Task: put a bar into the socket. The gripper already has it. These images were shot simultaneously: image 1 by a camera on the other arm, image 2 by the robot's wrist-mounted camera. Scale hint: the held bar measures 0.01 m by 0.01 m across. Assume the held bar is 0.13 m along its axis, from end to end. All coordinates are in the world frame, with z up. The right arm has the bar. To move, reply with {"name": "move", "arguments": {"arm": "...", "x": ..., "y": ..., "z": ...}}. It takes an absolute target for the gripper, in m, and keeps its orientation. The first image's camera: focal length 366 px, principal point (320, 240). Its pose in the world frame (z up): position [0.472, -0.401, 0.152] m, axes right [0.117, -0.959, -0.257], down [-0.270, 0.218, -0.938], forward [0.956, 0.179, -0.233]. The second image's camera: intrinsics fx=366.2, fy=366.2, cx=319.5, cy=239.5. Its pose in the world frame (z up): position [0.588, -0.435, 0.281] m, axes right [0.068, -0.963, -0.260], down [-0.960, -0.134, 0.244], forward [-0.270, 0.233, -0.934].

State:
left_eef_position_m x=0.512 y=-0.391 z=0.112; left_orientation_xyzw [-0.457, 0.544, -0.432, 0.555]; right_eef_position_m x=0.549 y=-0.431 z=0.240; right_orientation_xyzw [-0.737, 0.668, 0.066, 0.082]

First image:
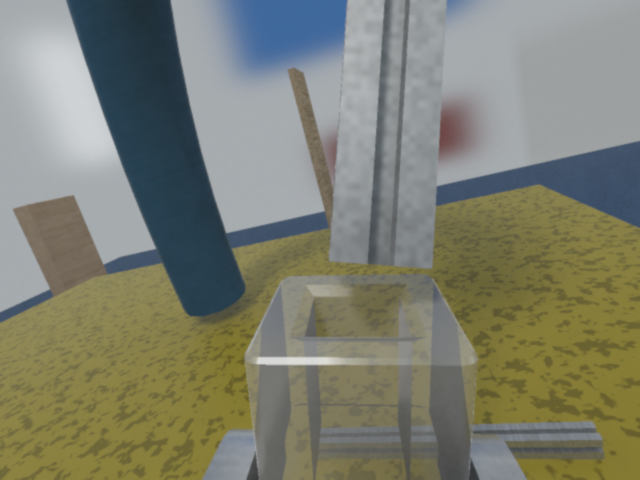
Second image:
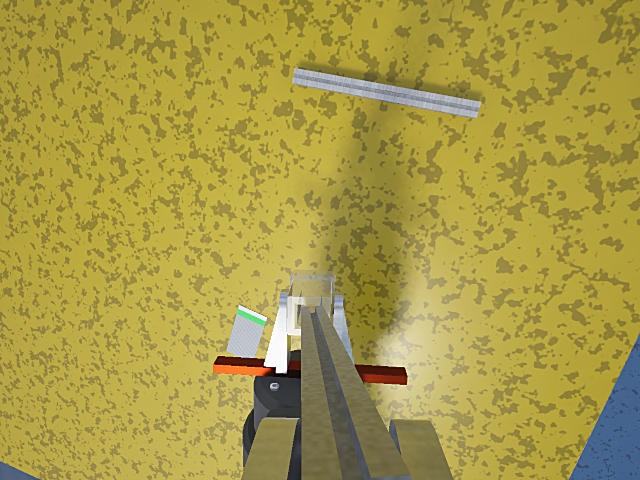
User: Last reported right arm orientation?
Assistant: [-0.737, 0.668, 0.066, 0.082]

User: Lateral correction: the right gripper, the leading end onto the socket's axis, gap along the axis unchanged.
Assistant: {"name": "move", "arguments": {"arm": "right", "x": 0.547, "y": -0.429, "z": 0.240}}

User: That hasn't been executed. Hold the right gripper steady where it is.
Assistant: {"name": "move", "arguments": {"arm": "right", "x": 0.549, "y": -0.431, "z": 0.240}}
